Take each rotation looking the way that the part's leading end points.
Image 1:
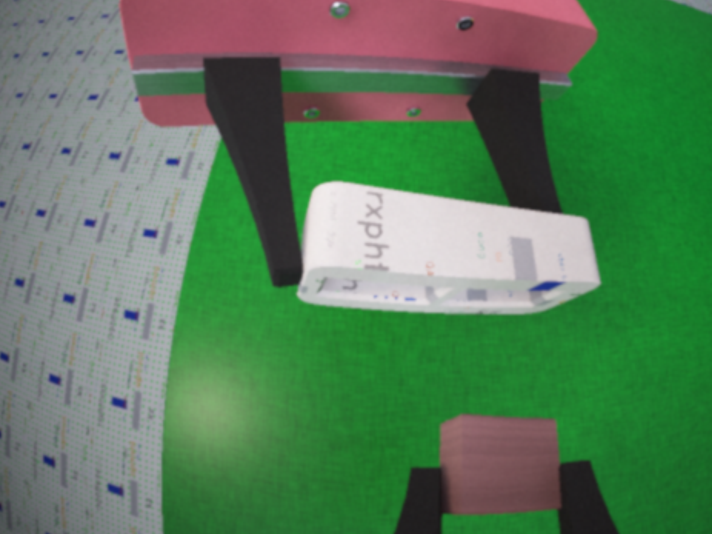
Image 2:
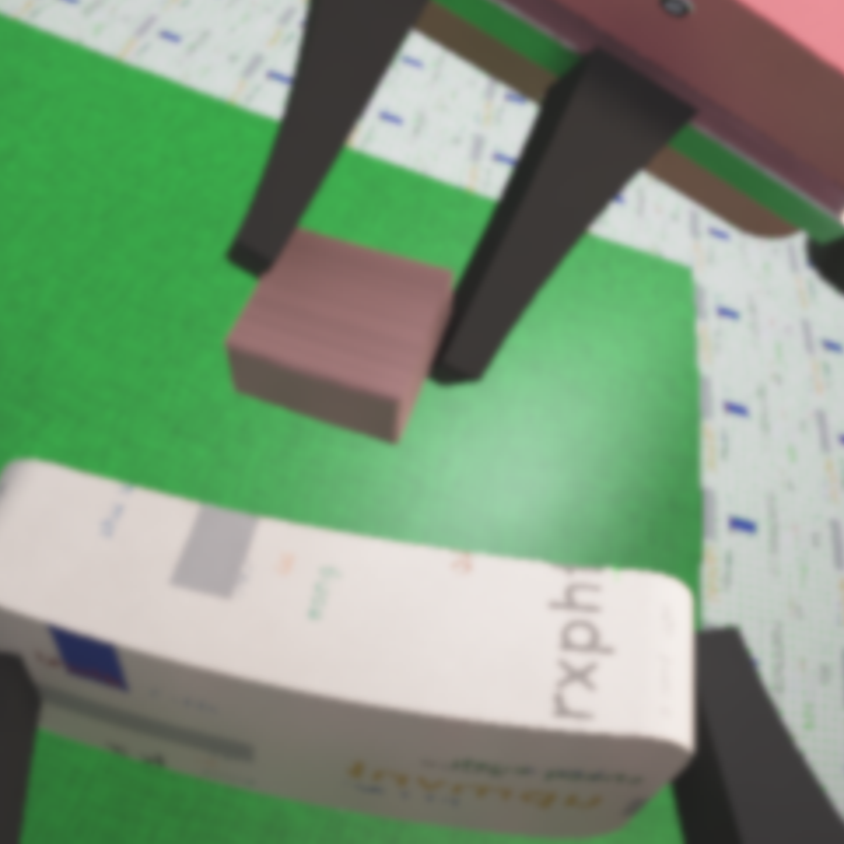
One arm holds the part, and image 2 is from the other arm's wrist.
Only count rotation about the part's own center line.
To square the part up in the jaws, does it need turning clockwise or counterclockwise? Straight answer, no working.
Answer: Counterclockwise

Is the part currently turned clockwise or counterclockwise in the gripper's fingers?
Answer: Clockwise
